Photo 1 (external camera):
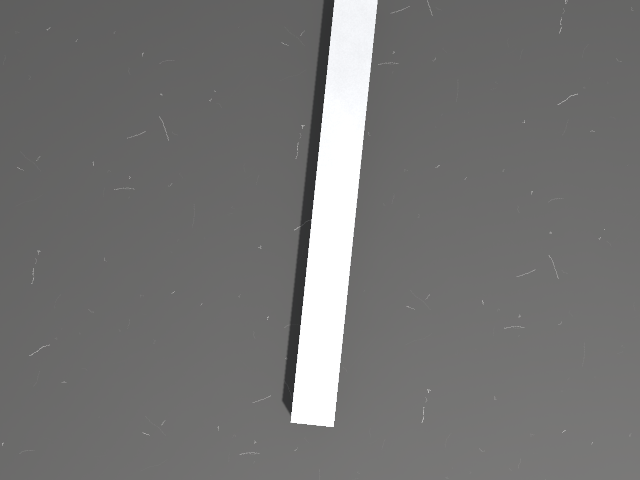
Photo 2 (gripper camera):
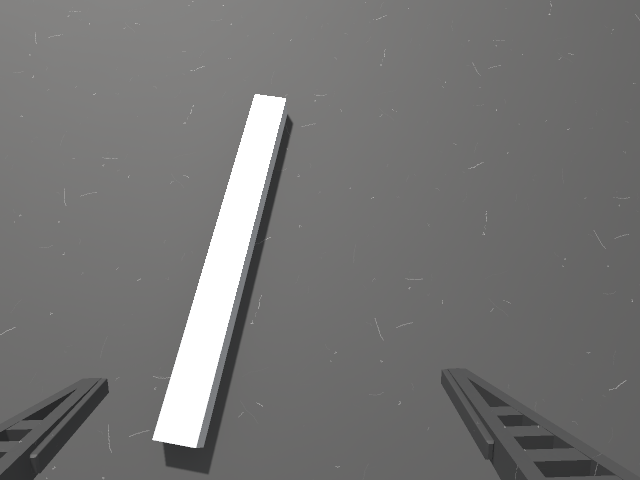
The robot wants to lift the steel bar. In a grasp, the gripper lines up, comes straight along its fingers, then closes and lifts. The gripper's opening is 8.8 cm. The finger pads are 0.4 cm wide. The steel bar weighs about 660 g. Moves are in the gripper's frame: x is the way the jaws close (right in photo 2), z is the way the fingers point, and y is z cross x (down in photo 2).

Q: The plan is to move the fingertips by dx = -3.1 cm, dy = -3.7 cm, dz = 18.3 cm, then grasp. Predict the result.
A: It swings in the fingers, since they grip too far from its center of mass.

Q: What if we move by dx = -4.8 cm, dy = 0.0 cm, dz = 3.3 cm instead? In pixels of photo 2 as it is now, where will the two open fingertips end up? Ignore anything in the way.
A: [8, 338] and [271, 331]

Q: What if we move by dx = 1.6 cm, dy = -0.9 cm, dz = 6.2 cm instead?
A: [215, 284] and [434, 279]

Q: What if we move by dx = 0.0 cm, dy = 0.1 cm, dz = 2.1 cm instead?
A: [139, 352] and [421, 345]
